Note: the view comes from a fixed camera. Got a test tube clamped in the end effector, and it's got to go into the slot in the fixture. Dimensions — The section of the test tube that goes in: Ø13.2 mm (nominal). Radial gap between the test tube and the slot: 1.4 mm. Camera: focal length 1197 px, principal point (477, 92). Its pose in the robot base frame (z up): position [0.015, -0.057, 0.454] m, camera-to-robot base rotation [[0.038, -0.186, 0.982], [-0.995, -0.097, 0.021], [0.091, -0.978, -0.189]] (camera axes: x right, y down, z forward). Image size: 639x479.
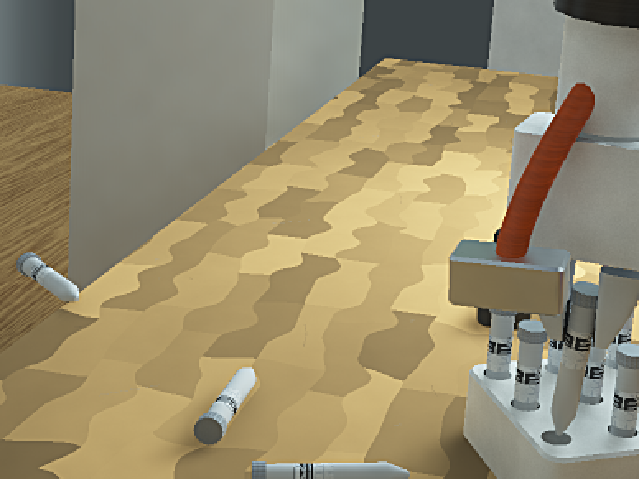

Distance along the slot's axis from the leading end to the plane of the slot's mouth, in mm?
3.0 mm

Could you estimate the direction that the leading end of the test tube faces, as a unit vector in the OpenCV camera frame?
[-0.16, 0.95, 0.26]

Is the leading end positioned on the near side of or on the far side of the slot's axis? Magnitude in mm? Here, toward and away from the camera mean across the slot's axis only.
near side, 0.7 mm

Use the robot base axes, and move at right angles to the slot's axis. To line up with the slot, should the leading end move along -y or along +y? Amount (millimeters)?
+y, 1.1 mm

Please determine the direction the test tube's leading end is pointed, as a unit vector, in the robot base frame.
[0.07, 0.07, -0.99]

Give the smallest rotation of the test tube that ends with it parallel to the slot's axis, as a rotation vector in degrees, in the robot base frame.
[-4, 4, 0]

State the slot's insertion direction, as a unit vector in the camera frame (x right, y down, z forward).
[-0.09, 0.98, 0.19]

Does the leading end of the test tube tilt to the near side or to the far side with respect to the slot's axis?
far side

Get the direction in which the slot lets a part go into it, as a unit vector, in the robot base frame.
[0.00, 0.00, -1.00]

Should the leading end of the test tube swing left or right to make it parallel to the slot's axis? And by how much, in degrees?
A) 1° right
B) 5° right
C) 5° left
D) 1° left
B

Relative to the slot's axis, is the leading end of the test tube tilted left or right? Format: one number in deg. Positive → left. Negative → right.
+5

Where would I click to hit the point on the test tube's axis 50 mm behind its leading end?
(577, 345)

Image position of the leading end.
(559, 433)

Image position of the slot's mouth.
(556, 438)

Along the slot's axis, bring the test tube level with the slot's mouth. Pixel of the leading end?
(558, 438)
